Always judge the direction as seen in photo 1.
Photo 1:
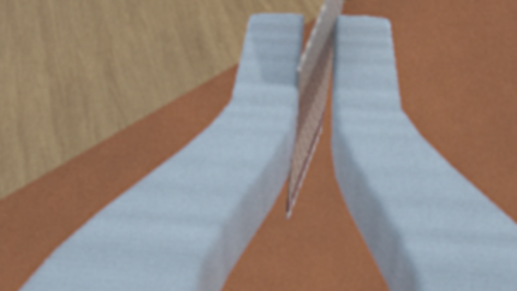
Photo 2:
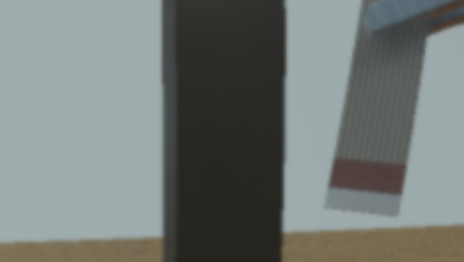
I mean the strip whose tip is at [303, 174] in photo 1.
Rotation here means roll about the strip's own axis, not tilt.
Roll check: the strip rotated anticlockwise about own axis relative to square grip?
No
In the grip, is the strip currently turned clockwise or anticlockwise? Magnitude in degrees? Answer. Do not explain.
17° clockwise
